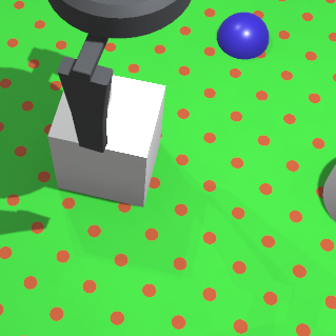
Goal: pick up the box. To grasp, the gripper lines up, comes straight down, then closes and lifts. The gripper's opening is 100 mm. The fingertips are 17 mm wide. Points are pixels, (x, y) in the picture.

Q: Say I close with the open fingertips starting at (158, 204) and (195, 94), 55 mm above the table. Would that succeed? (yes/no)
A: no
